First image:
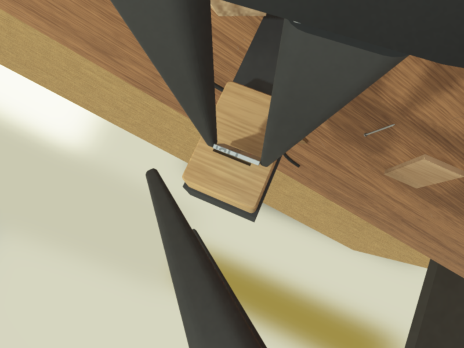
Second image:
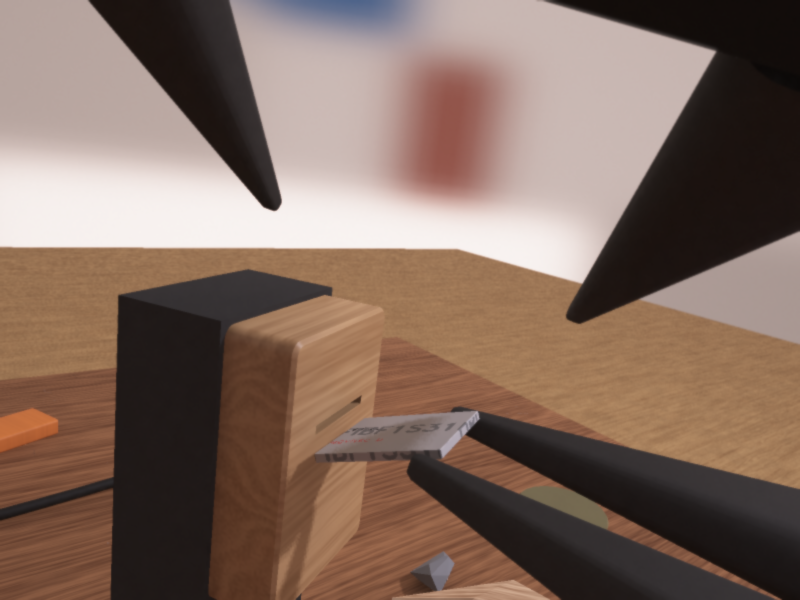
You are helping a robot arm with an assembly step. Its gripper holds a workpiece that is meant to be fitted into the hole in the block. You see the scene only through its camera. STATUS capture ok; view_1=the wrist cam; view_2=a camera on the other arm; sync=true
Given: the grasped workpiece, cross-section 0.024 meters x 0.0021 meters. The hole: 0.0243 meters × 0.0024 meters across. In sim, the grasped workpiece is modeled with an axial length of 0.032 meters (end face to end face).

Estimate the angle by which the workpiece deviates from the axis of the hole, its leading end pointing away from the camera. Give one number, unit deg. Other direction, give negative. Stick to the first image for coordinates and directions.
19
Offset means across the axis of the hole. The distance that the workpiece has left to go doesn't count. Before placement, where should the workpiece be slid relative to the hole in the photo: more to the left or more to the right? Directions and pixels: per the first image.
It should be slid more to the left.
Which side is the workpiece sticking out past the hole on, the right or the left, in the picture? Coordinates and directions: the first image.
right
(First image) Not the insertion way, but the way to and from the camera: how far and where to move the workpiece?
0.9 mm closer to the camera
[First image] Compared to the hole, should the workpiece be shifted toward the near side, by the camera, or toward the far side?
Toward the near side, 0.9 mm.
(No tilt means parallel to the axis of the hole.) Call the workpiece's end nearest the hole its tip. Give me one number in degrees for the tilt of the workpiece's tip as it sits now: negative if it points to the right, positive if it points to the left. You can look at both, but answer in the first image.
-7°
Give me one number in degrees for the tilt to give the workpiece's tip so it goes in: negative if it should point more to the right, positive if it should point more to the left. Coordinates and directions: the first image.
+7°
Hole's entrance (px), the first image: [231, 156]
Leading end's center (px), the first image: [242, 152]
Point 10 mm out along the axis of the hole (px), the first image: [231, 151]
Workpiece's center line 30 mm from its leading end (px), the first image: [236, 154]
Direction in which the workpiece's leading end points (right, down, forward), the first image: [0.13, -0.10, 0.99]
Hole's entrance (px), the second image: [339, 413]
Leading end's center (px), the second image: [341, 438]
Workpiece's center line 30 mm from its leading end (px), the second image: [453, 433]
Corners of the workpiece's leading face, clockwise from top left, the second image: [313, 454], [364, 418], [365, 425], [315, 462]
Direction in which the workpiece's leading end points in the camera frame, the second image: [-0.88, 0.14, 0.45]
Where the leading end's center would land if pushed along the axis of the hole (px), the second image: [328, 434]
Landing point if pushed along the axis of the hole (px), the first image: [242, 154]
